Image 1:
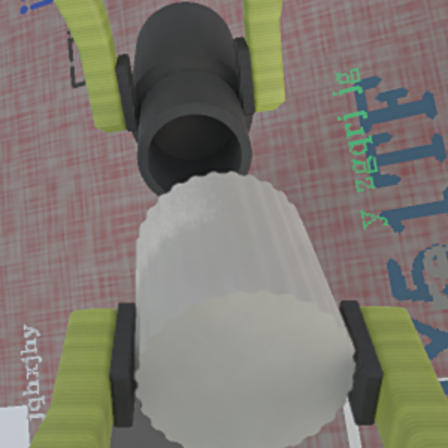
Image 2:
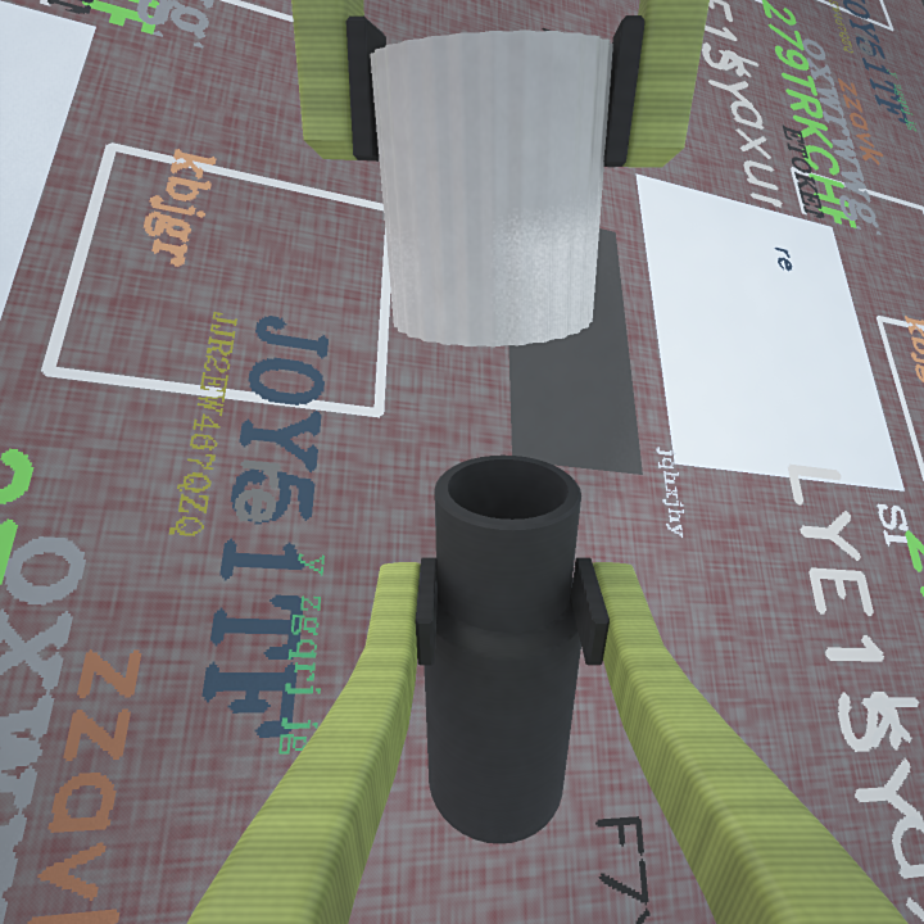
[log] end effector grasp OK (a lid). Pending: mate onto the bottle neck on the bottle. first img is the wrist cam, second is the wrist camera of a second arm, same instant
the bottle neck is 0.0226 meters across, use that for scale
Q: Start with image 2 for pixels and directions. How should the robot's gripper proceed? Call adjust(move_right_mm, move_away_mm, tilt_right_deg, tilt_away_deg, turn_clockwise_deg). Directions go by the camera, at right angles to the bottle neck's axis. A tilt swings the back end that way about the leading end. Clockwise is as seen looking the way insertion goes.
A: adjust(3.1, -4.5, 2, 1, 0)
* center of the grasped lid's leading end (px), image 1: [220, 247]
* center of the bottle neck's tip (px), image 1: [194, 158]
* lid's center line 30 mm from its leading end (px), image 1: [245, 375]
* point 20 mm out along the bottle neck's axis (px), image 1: [199, 210]
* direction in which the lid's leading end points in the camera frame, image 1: [-0.05, -0.47, 0.88]
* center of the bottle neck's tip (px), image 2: [507, 486]
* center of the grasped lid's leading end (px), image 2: [492, 317]
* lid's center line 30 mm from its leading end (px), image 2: [490, 62]
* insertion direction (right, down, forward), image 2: [0.00, 0.89, 0.46]
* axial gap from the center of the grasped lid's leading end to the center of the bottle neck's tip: 25 mm
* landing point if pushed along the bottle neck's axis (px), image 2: [488, 472]
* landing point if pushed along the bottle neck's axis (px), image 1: [211, 177]
